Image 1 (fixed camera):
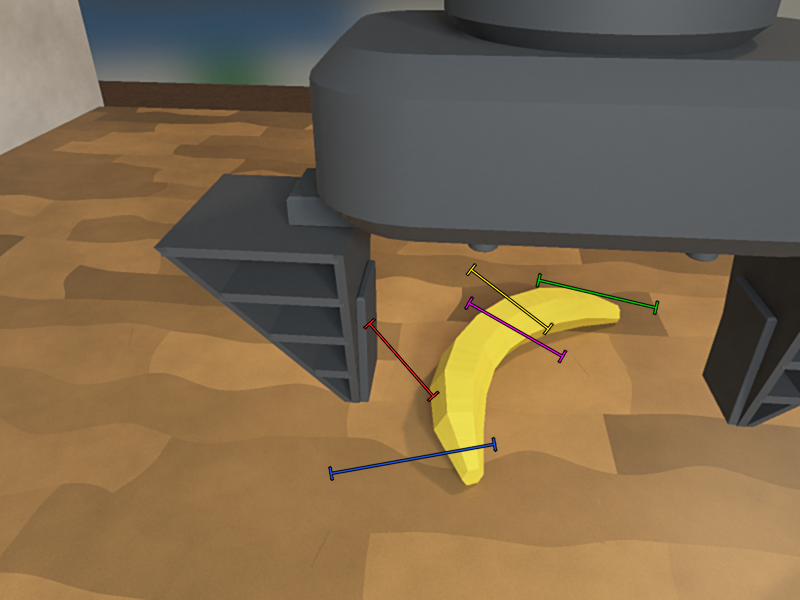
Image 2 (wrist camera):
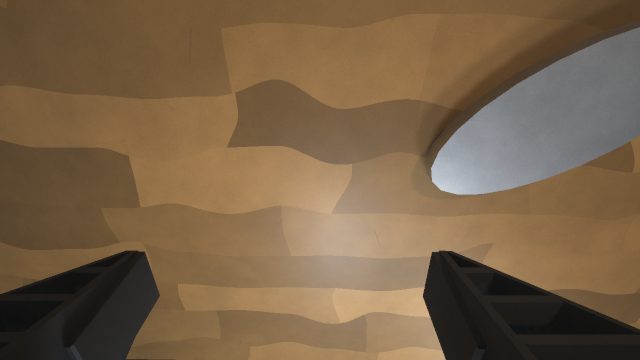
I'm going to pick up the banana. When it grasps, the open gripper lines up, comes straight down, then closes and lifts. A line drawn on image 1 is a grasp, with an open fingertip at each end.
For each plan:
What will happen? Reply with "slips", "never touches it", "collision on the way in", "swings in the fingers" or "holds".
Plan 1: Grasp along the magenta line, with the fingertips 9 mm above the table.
holds
